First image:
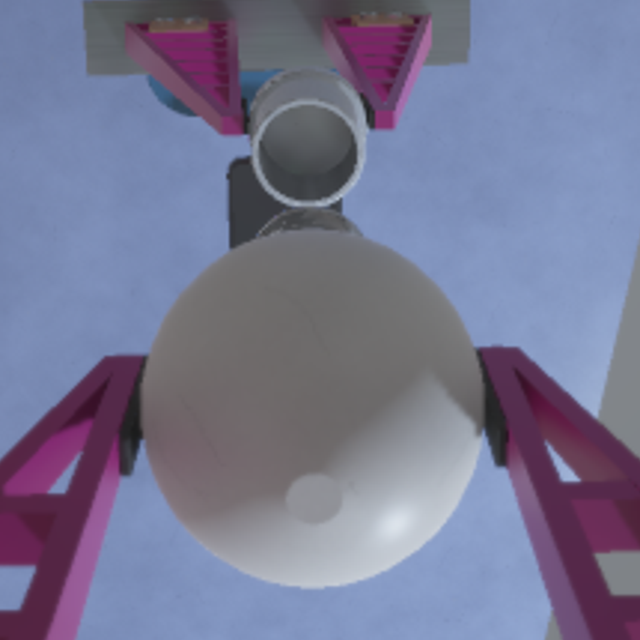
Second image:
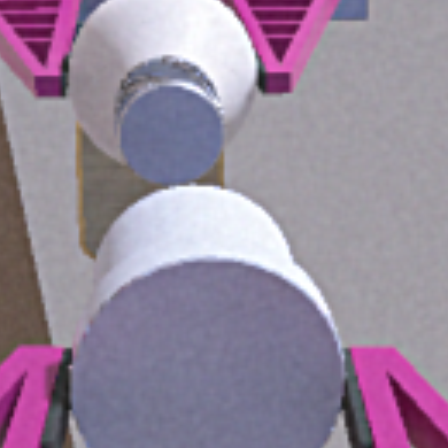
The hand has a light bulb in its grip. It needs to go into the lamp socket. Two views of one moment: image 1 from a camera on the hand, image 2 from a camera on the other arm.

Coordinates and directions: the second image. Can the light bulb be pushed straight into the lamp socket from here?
Yes. It's lined up and straight, so push it straight in.
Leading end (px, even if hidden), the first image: [310, 262]
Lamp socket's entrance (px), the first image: [307, 153]
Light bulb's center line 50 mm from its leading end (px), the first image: [314, 471]
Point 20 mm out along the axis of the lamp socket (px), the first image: [308, 185]
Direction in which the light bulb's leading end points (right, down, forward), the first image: [-0.01, -0.23, 0.97]
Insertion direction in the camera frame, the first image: [-0.01, -0.23, 0.97]
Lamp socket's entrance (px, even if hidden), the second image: [192, 278]
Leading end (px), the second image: [171, 135]
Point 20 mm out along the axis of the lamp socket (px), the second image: [183, 214]
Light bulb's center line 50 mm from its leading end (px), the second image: [160, 61]
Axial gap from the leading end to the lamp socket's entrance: 54.8 mm
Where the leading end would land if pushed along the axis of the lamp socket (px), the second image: [192, 278]
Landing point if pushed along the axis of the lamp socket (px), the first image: [307, 153]
